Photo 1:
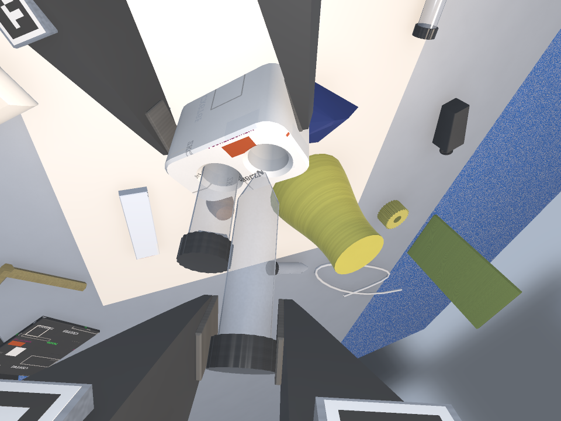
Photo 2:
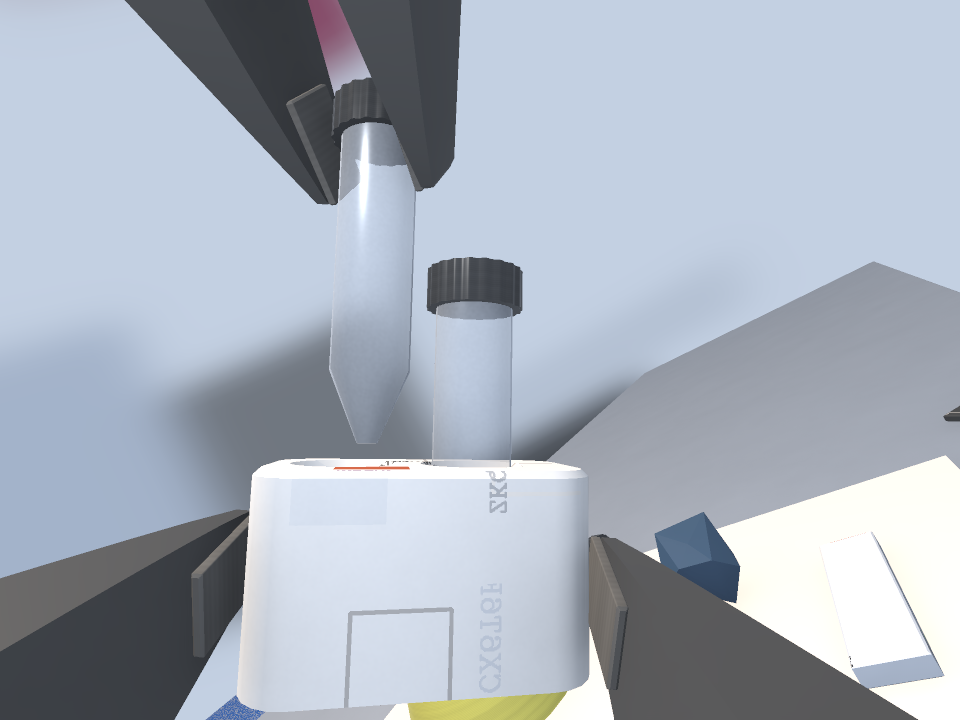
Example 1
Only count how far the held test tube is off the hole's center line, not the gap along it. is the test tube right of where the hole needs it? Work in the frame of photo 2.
yes

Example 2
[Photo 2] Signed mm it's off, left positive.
-3.7 mm

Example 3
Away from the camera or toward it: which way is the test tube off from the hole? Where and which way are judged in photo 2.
away

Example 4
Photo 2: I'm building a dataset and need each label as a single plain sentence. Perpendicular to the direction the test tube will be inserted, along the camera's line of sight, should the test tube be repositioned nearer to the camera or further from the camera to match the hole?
It should be repositioned nearer to the camera.
